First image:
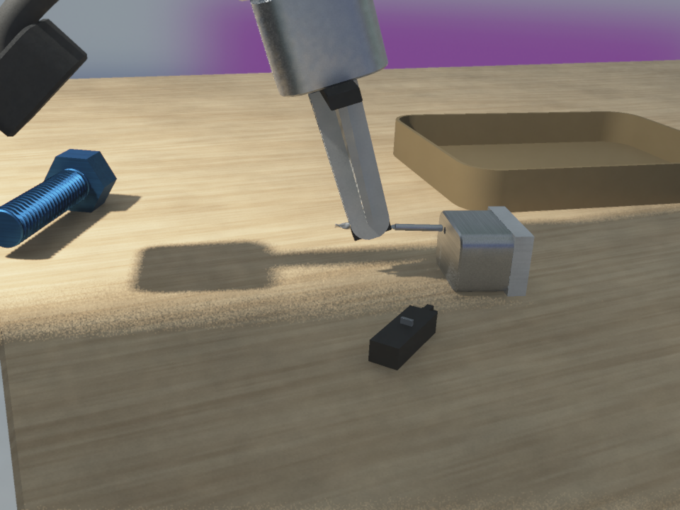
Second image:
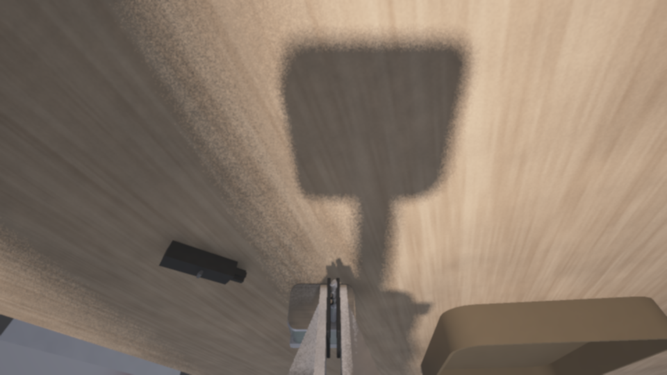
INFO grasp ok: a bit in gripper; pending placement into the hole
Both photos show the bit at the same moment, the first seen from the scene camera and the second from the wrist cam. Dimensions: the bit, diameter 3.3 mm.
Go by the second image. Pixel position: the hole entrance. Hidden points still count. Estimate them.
[334, 317]
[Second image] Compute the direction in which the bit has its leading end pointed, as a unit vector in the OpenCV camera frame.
[0.00, 0.67, 0.74]
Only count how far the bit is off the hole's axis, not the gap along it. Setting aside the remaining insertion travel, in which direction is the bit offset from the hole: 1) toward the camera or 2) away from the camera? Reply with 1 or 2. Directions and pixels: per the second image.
1
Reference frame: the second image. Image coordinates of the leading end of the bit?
[333, 319]
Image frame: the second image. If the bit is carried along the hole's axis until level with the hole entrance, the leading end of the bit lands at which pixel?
[333, 320]
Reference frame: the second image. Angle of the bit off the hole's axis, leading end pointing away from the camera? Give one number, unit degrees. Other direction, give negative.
2.0
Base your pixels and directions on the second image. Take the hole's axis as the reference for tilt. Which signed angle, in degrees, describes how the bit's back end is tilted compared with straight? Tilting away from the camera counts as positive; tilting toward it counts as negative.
-2.0°
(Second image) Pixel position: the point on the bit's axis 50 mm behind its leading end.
[333, 283]
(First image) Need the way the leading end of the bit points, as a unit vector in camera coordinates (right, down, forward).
[0.99, 0.02, 0.16]
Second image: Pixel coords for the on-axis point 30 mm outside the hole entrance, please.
[336, 296]
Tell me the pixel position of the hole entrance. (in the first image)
[444, 230]
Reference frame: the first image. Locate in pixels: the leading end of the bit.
[442, 228]
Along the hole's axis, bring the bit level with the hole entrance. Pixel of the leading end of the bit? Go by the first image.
[445, 228]
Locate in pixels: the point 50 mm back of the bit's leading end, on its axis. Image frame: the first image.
[338, 225]
